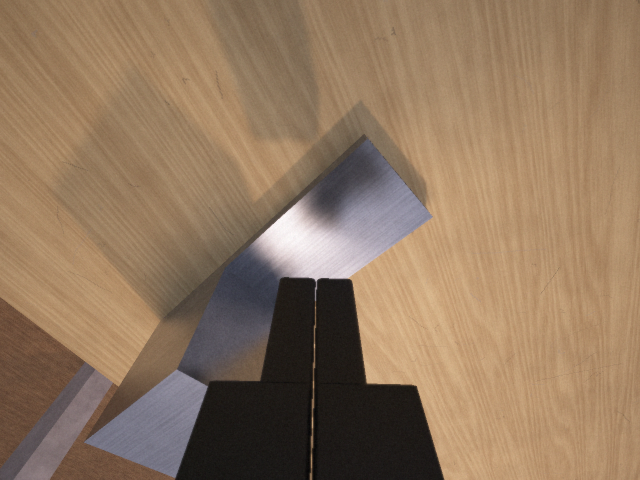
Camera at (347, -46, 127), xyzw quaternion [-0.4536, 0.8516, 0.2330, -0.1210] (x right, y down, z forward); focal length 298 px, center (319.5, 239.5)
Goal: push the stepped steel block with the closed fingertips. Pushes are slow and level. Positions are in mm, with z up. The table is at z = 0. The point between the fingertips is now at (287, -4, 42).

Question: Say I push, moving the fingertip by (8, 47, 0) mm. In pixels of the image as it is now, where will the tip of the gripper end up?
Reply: (207, 330)

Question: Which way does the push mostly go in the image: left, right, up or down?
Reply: left

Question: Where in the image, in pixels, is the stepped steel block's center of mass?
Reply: (225, 341)

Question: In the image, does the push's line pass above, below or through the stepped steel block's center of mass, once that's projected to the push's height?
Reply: Above it

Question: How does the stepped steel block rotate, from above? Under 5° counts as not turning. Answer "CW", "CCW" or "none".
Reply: CCW

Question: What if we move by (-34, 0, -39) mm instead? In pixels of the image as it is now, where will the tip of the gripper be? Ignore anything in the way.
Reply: (353, 287)

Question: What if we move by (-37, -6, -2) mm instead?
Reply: (377, 341)

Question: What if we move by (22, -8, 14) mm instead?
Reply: (294, 264)
